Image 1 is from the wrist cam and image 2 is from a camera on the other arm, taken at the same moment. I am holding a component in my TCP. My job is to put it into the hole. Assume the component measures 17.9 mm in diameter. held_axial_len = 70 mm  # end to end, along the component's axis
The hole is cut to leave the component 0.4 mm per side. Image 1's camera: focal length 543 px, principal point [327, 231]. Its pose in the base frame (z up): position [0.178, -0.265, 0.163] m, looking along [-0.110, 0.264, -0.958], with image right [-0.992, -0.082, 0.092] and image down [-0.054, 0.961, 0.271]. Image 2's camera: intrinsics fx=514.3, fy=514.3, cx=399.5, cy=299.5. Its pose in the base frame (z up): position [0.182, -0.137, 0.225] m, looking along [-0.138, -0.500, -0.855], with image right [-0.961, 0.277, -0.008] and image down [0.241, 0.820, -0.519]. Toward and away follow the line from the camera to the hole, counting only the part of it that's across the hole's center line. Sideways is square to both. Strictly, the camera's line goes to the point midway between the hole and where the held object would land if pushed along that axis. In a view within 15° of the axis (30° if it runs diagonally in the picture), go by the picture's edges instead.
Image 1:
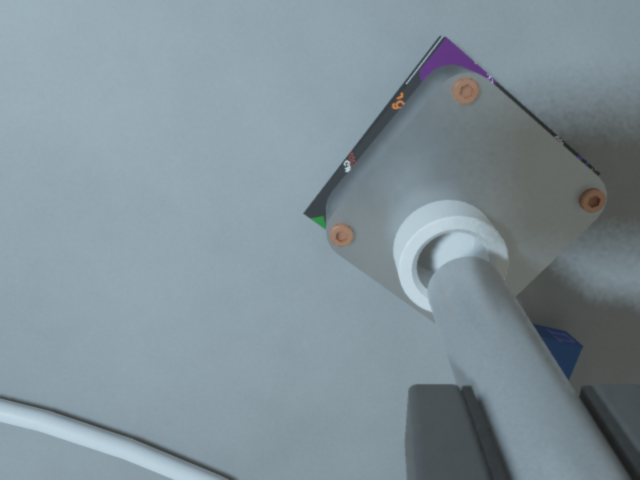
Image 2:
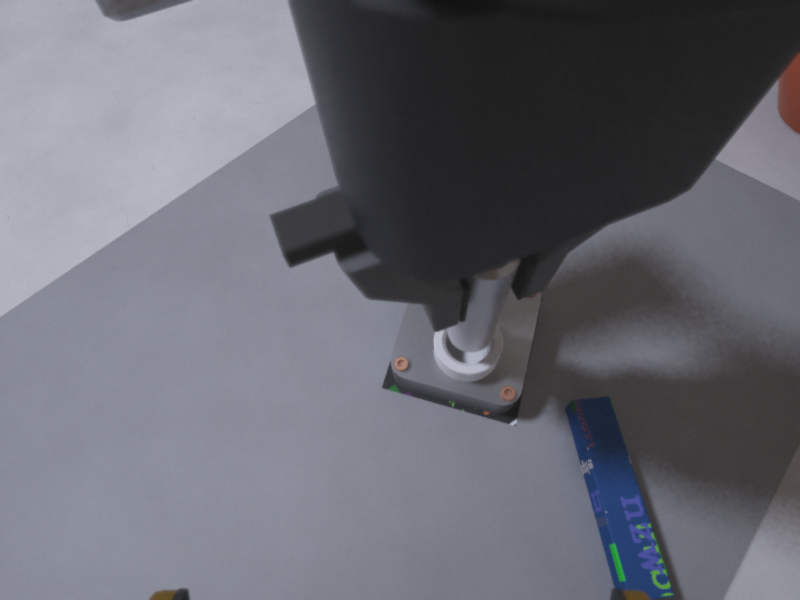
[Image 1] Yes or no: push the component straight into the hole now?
Yes. It's lined up and straight, so push it straight in.
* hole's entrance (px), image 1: [453, 268]
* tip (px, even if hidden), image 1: [463, 286]
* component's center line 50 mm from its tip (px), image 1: [537, 441]
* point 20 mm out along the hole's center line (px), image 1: [473, 308]
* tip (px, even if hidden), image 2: [470, 332]
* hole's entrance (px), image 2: [468, 340]
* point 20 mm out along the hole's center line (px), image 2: [472, 323]
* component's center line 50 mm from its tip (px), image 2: [482, 278]
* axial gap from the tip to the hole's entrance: 10.2 mm
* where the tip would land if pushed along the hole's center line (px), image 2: [468, 340]
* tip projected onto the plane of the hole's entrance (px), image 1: [454, 267]
